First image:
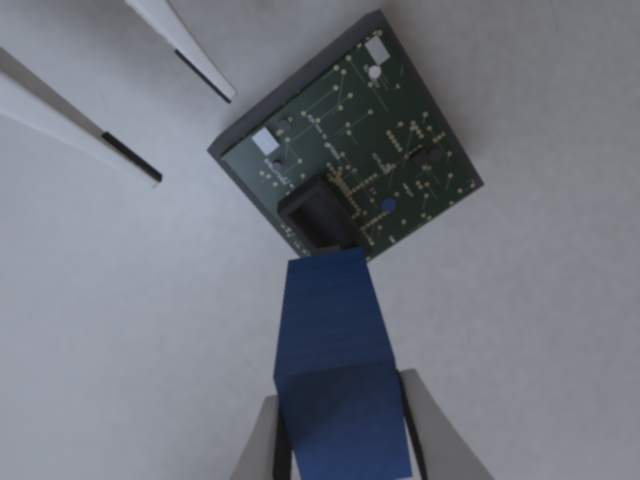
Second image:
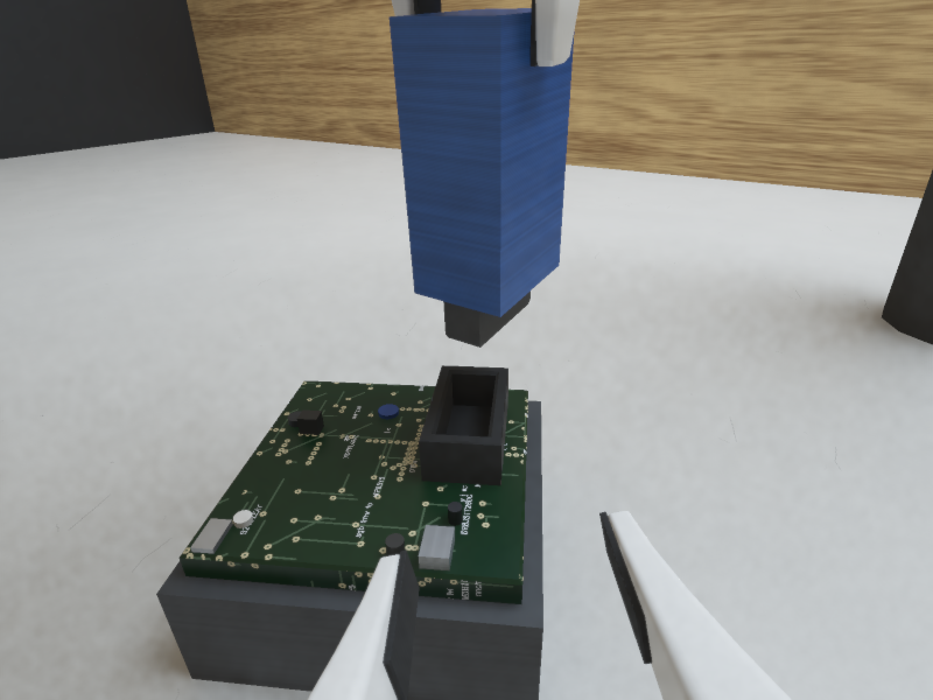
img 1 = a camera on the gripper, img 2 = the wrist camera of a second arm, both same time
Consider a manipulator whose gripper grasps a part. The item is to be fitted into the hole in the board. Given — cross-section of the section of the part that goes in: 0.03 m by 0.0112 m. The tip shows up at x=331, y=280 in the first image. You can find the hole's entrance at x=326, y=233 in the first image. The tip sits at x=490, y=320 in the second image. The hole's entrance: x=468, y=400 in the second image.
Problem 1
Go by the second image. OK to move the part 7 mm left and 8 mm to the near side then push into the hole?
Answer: Not yet. Tilt the part's back end 5° to the far side, pivoting on its tip. Roll it 26° counterclockwise, as seen from its back end. Then make that move, and guide it straight in.

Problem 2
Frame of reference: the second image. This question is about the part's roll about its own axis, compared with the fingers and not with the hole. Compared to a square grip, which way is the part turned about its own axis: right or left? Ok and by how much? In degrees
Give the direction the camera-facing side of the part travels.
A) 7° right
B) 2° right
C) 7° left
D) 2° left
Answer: D
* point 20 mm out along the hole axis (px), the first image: x=330, y=254
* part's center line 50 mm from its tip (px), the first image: x=339, y=356
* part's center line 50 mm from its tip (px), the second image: x=488, y=142
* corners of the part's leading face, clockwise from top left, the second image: x=447, y=337, x=498, y=296, x=528, y=304, x=480, y=347
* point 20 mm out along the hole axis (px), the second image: x=466, y=340
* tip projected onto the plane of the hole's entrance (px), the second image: x=490, y=385
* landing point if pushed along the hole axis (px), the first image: x=327, y=255
